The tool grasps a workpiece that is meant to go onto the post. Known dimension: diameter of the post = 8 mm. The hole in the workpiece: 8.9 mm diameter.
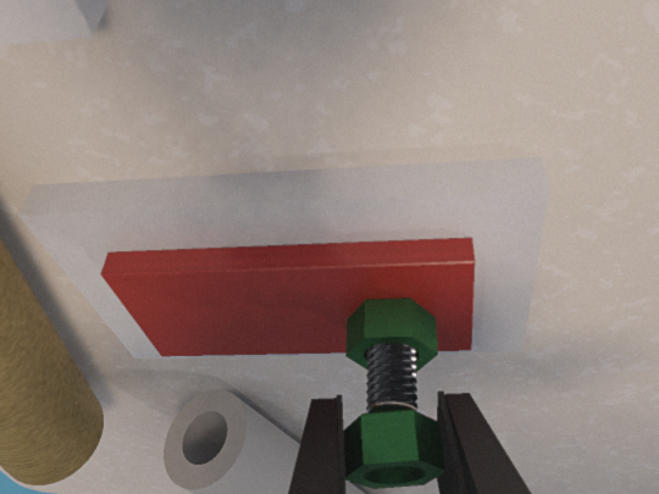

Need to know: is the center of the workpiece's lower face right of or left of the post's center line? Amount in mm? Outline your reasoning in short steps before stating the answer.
Leading end at (390, 425), post at (392, 414)
Gap along the axis ≈ 1.7 mm
Pushed straight on, it lands at (390, 414)
Its miss has a component of 1.4 px left
Scale that way ≈ 6.69 px/mm
Offset = 1.4 / 6.69 = 0.2 mm
Answer: 0.2 mm left
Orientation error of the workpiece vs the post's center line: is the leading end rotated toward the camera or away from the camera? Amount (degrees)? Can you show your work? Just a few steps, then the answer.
If it were straight, the workpiece would be seen about 70° from end-on
It's seen about 72° from end-on
Its rear end leans 72 - 70 = 2° away from the camera, so its leading end points toward the camera
Answer: 2° toward
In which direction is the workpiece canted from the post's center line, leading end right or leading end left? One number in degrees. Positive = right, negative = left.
-4
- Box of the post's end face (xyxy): [366, 405, 417, 424]
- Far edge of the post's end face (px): (392, 424)
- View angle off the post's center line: 70°
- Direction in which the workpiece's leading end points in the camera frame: [-0.03, -0.75, 0.66]
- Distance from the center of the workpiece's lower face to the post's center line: 0.3 mm
